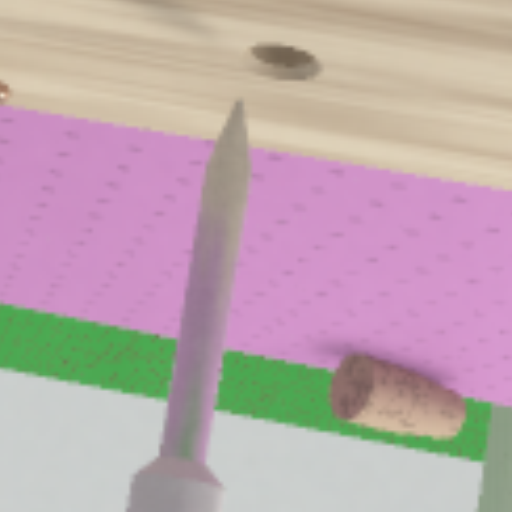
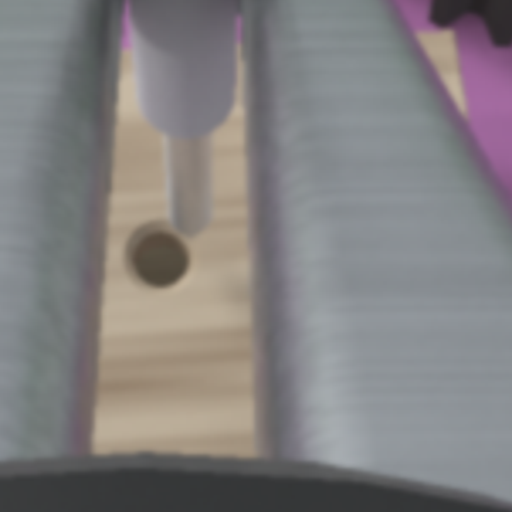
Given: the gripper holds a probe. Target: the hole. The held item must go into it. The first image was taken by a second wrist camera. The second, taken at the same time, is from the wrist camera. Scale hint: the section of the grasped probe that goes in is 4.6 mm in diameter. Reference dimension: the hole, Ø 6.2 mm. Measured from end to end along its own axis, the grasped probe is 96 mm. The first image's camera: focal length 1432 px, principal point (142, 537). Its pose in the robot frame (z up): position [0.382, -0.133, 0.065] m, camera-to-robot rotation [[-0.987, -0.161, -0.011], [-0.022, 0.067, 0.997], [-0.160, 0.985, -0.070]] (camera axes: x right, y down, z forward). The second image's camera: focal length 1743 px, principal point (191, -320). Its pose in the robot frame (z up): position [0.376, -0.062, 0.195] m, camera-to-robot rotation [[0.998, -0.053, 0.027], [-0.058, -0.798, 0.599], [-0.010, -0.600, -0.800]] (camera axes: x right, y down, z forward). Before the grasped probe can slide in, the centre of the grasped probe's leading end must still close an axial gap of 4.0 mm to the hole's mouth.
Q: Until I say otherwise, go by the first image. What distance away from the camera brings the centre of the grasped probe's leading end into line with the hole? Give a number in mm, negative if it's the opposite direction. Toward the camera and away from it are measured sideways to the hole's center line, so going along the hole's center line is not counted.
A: -1

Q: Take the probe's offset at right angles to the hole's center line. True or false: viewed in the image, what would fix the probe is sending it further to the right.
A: True

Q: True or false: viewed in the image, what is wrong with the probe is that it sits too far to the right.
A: False

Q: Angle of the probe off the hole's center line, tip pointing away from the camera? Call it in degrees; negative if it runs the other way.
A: 0
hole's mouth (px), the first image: (280, 63)
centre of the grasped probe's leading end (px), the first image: (239, 99)
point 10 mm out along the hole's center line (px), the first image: (264, 164)
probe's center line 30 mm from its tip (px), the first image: (191, 406)
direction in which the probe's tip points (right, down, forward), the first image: [0.16, -0.98, 0.07]
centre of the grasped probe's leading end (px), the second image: (190, 235)
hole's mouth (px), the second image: (161, 256)
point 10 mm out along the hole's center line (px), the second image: (158, 223)
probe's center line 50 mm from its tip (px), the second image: (184, 28)
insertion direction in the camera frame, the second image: [0.01, 0.60, 0.80]
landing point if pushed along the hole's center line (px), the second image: (191, 248)
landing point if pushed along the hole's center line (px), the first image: (246, 60)

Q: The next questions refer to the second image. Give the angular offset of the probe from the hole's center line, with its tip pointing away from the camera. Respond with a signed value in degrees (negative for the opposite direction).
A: 0
